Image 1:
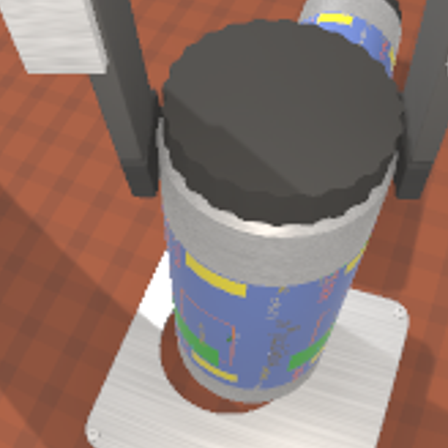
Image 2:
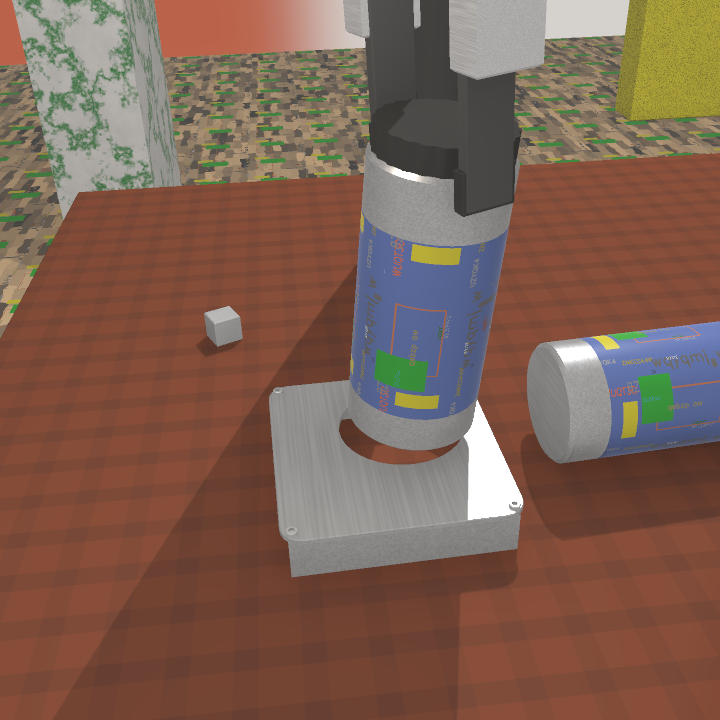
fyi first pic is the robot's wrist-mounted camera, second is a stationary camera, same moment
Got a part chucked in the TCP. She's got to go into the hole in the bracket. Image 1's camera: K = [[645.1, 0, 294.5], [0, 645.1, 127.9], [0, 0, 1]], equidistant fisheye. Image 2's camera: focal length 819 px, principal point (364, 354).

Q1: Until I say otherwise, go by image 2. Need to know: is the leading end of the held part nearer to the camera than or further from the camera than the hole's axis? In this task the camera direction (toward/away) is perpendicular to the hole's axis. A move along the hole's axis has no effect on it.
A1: nearer
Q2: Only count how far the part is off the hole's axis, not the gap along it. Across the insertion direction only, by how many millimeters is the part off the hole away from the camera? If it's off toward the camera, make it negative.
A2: -8.6 mm
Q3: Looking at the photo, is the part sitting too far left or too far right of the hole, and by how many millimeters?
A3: Too far right, 4.7 mm
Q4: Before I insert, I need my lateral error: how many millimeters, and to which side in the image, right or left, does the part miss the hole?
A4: 4.7 mm, right
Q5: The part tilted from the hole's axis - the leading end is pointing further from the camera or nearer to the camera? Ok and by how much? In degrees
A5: 3 deg further
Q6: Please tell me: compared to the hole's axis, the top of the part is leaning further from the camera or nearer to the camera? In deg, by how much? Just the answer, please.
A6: 3 deg nearer
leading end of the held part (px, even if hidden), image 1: (250, 335)
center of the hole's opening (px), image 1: (230, 345)
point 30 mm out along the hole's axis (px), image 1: (225, 322)
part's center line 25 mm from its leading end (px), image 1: (253, 311)
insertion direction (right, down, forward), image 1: [-0.03, 0.61, 0.79]
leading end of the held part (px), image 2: (410, 411)
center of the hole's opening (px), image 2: (401, 424)
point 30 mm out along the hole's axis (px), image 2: (401, 376)
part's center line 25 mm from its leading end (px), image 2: (415, 371)
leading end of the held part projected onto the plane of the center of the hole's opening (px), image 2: (410, 434)
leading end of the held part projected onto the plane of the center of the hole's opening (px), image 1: (251, 345)
